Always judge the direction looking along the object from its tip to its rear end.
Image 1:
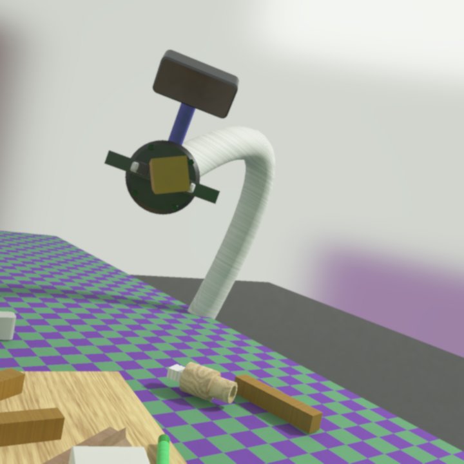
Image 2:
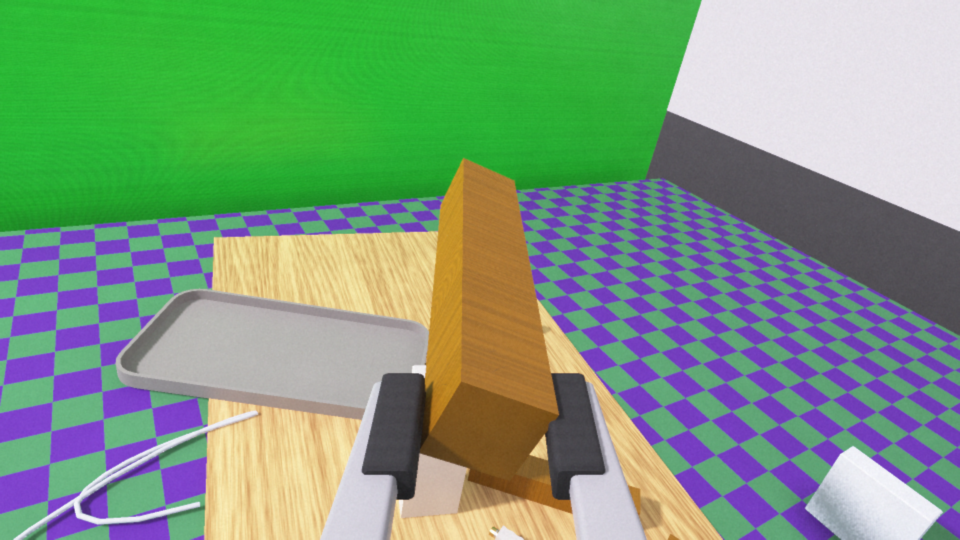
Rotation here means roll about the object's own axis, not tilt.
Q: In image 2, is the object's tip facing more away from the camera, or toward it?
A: away
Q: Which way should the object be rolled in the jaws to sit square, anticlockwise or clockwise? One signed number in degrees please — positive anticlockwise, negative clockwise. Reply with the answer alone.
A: -26
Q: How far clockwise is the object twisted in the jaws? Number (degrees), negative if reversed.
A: -26
